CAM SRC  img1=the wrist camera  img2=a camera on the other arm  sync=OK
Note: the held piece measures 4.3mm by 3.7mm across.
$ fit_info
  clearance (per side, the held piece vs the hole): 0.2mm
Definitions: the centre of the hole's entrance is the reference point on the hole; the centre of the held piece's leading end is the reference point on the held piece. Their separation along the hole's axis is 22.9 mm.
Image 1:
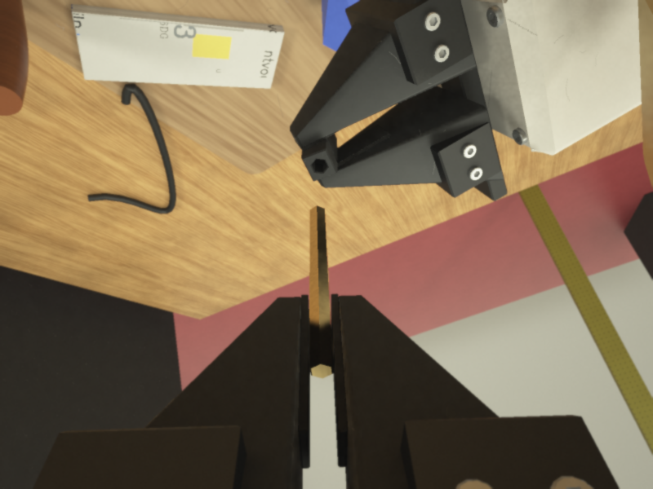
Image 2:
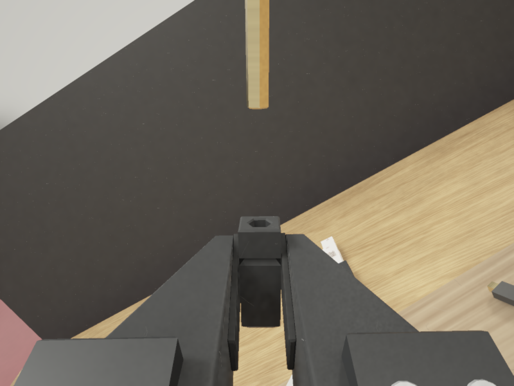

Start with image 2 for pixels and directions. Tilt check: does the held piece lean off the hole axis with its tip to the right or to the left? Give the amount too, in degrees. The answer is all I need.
Left, 0.6°
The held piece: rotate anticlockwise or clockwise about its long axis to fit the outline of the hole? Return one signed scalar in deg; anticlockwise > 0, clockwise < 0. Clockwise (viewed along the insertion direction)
17.9
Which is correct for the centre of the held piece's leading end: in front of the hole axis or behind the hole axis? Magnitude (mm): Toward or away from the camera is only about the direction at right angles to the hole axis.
0.0 mm
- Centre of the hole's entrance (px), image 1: (319, 166)
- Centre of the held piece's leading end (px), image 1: (317, 212)
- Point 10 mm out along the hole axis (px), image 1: (318, 184)
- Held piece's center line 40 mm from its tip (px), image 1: (320, 336)
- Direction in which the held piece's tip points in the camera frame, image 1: [-0.03, -0.60, 0.80]
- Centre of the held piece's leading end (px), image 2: (257, 107)
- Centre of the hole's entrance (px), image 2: (259, 222)
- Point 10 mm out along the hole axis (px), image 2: (259, 175)
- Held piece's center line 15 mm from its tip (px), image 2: (257, 17)
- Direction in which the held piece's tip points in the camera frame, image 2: [0.00, 0.94, 0.35]
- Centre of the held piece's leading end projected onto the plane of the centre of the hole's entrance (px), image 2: (259, 222)
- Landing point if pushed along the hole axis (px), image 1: (319, 166)
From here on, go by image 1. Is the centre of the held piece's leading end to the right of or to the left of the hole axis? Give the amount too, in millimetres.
Right, 0.1 mm
